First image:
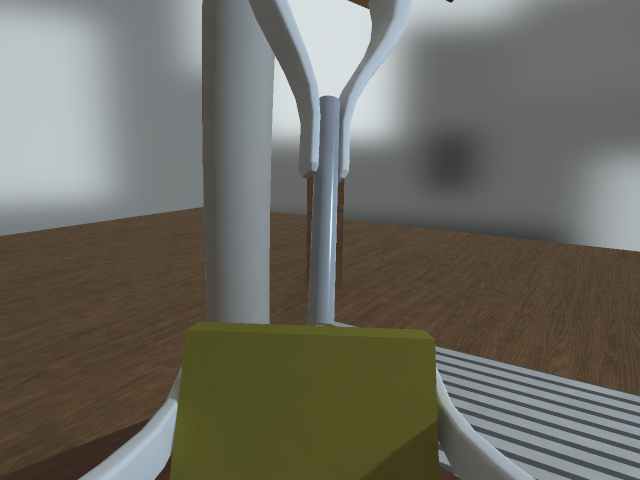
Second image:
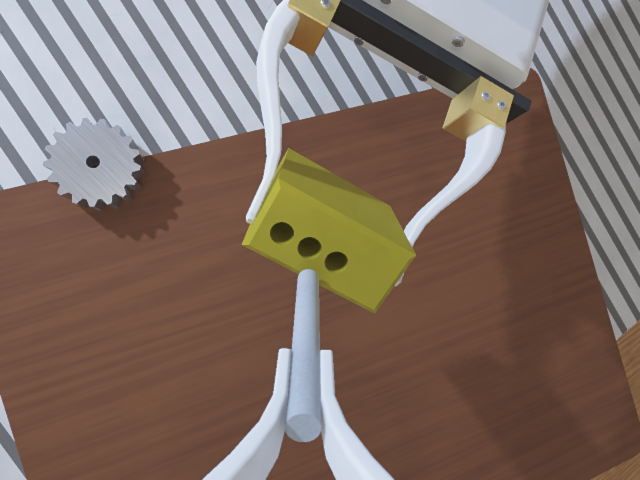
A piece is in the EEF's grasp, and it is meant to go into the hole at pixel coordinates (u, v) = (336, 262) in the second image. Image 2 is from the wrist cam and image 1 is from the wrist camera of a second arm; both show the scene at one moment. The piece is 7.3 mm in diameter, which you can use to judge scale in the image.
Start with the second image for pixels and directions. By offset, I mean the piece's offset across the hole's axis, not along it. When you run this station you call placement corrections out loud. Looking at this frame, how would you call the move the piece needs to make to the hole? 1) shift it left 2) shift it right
2

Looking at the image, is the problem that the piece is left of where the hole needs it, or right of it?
It's left of it.

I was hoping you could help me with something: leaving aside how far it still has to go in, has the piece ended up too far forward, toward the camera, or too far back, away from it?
back

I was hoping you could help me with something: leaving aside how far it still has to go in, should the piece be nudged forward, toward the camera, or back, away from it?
forward
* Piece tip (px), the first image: [320, 324]
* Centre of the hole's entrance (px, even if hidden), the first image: [296, 329]
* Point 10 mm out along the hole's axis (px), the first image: [298, 289]
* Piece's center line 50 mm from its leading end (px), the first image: [326, 156]
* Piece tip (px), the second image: [308, 278]
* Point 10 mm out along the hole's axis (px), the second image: [337, 275]
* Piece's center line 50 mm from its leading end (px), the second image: [305, 370]
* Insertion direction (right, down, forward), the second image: [0.00, -0.35, 0.94]
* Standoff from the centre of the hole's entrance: 2.2 mm
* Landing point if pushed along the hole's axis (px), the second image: [308, 276]
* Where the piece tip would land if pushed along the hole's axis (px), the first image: [320, 332]
